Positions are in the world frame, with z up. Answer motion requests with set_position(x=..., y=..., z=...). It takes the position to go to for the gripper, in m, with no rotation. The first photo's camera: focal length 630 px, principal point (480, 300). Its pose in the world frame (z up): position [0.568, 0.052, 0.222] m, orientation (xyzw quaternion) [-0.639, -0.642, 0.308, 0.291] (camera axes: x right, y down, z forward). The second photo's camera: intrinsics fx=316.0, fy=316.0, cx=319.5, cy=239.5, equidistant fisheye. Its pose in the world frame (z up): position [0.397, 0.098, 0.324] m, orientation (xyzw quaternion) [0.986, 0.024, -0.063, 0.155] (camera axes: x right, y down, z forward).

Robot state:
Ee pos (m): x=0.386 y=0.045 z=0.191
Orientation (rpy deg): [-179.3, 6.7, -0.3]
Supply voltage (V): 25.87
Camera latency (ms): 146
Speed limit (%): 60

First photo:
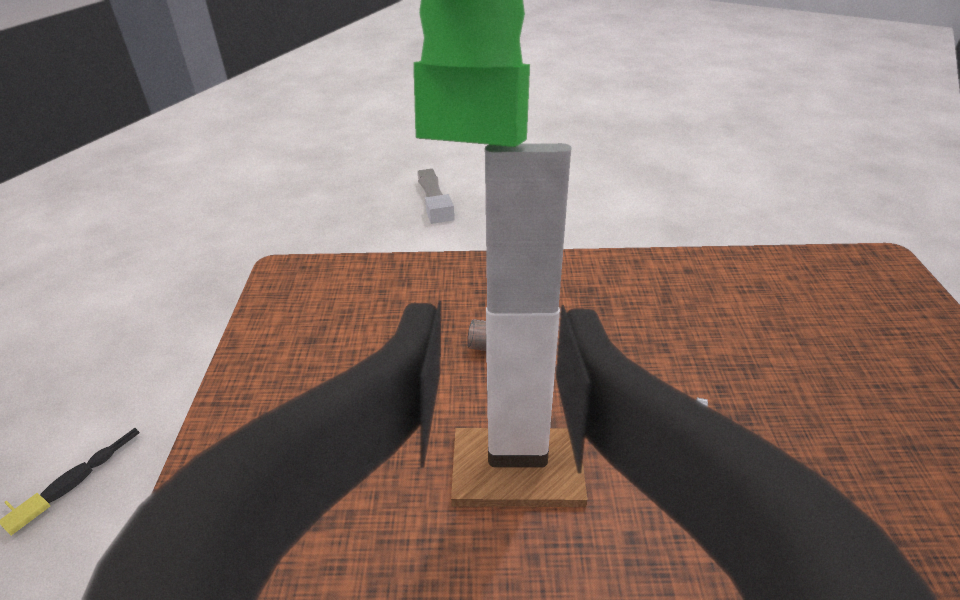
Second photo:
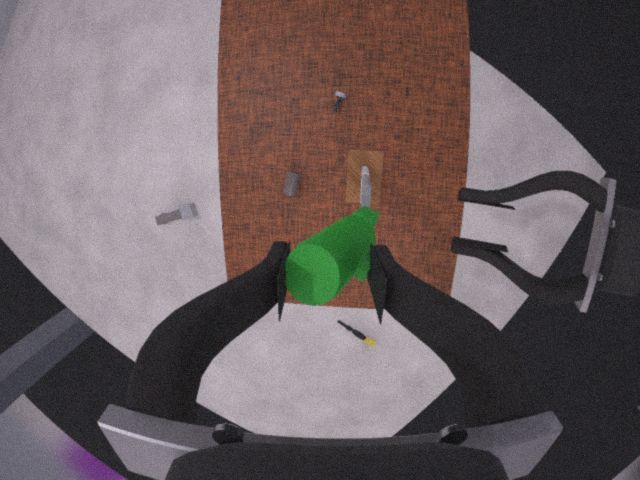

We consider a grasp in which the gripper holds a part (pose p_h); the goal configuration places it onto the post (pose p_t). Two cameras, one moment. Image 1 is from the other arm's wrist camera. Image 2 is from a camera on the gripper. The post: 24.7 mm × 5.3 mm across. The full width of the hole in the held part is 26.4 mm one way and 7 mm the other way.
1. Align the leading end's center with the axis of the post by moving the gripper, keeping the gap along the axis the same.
set_position(x=0.387, y=0.061, z=0.191)
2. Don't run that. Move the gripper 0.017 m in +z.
set_position(x=0.386, y=0.045, z=0.208)
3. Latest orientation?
[-179.3, 6.7, -0.3]
